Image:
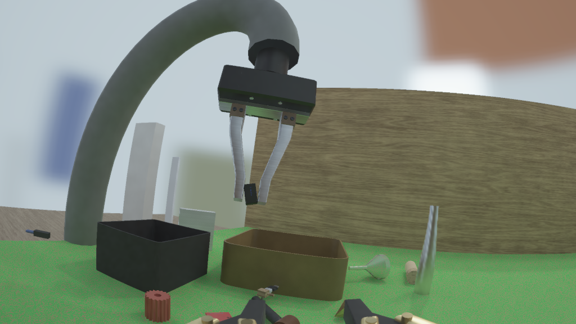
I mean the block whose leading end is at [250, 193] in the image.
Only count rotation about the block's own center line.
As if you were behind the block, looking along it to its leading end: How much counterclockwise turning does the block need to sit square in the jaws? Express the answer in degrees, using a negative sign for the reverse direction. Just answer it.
+15

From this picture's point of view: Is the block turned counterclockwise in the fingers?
yes
